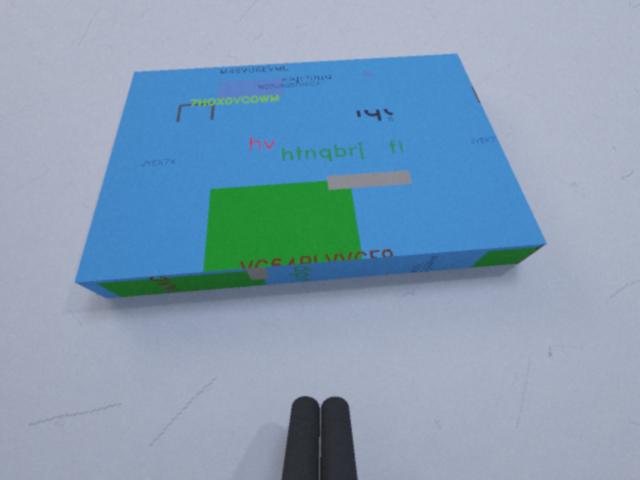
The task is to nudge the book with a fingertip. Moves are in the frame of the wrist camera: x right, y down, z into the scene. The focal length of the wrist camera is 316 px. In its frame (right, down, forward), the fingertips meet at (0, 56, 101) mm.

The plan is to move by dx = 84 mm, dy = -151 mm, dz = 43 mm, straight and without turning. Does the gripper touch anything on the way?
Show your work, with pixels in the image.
Path of the gripper's tip: (320, 415) to (505, 30)
Height above the table: 16 mm to 47 mm
Nothing is in the way.
Answer: No.
